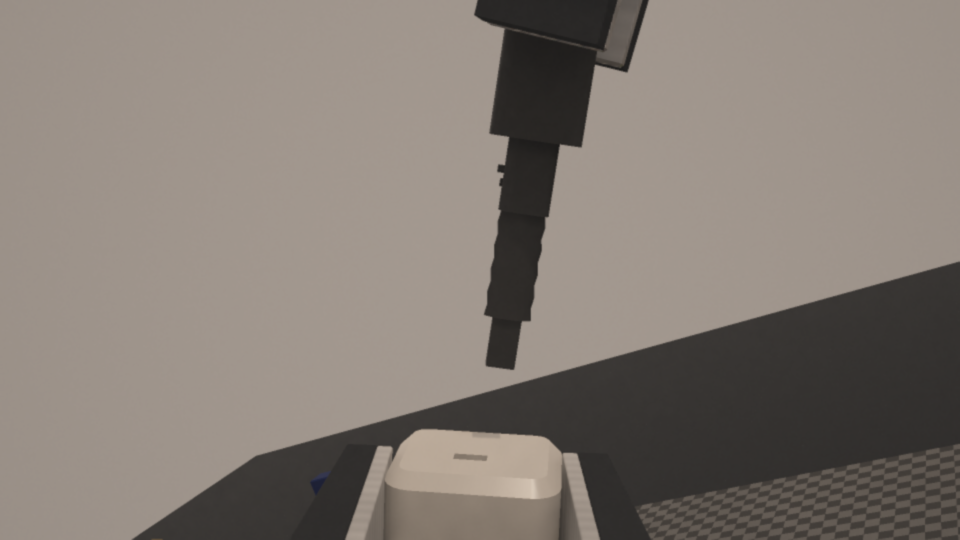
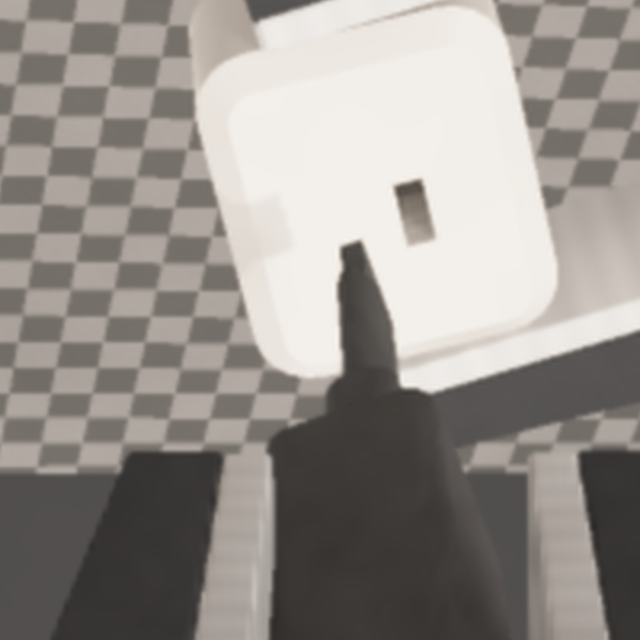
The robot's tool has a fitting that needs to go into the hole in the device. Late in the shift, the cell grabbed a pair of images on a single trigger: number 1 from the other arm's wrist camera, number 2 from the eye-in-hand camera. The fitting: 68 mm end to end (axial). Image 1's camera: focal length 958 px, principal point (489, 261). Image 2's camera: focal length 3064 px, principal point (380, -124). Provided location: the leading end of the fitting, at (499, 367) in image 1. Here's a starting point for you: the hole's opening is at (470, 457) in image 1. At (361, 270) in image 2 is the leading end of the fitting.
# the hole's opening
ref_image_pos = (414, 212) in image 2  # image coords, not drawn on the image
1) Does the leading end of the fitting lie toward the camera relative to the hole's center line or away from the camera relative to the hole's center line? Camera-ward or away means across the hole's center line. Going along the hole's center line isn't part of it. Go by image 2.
toward
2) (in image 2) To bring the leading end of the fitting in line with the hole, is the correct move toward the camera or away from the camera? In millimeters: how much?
away, 3.6 mm
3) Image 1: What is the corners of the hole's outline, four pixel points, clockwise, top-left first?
(454, 453), (487, 455), (486, 461), (452, 458)
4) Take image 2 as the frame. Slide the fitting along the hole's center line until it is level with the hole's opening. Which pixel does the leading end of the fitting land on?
(344, 181)
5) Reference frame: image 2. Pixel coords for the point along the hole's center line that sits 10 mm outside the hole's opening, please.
(430, 278)
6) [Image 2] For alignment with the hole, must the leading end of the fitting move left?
no
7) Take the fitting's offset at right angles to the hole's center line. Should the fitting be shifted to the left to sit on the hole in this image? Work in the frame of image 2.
No
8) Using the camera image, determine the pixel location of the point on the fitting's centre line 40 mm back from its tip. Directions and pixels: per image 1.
(538, 111)
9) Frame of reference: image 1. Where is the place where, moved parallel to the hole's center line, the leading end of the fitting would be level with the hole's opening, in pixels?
(496, 448)
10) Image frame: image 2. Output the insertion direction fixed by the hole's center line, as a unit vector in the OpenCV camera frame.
[-0.10, -0.35, 0.93]
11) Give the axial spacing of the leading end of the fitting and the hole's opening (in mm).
13.5 mm
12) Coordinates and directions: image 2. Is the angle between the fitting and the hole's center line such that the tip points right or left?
right
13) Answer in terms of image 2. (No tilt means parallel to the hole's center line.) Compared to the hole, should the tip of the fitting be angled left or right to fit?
Left.
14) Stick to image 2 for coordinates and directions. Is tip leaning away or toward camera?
away
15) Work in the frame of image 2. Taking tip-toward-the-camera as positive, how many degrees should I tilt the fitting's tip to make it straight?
6 degrees
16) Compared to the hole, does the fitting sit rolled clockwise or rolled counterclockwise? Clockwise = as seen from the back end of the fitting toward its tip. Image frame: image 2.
counterclockwise
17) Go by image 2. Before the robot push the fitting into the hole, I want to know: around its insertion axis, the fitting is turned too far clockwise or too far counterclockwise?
Too far counterclockwise
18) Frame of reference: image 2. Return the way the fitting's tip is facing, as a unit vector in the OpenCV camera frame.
[-0.04, -0.26, 0.97]
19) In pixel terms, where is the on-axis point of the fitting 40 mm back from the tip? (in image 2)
(386, 550)
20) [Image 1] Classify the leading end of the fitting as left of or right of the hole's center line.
right
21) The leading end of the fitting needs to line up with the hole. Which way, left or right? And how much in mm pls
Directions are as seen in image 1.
left, 4.0 mm
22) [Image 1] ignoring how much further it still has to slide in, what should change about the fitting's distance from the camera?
make it closer
